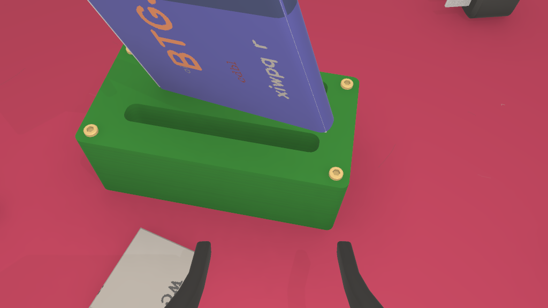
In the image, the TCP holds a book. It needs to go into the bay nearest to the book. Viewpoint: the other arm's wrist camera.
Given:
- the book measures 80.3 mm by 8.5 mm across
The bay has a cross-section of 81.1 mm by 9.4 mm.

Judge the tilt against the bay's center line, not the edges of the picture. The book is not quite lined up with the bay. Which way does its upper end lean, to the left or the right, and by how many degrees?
To the left, 19°
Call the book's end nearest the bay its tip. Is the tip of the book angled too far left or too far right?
Too far right
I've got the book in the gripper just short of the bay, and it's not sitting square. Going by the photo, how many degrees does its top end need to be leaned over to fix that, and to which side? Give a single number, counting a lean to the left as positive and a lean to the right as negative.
-19°
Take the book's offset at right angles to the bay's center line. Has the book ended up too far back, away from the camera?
Yes
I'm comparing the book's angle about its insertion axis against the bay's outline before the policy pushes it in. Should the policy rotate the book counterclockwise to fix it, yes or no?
Yes.
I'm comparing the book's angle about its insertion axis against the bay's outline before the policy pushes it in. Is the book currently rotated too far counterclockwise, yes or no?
No.
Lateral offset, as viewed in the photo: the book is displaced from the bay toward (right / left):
Right
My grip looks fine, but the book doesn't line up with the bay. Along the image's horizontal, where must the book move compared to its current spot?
To the left of it.
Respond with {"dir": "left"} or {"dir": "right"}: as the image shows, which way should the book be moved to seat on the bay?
{"dir": "left"}
